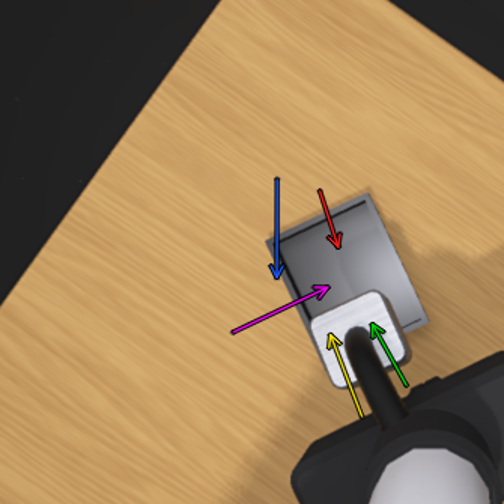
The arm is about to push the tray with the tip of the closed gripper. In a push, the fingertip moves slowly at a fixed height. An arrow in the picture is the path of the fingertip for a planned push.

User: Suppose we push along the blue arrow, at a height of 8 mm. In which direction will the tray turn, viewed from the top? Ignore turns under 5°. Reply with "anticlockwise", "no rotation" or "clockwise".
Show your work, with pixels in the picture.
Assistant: The push goes from (277, 179) to (276, 277).
In the picture, it goes mostly down.
The center of mass is at (348, 281).
The push's line passes left of the center of mass.
Pushing down, left of the center of mass, turns it counterclockwise.
Answer: anticlockwise
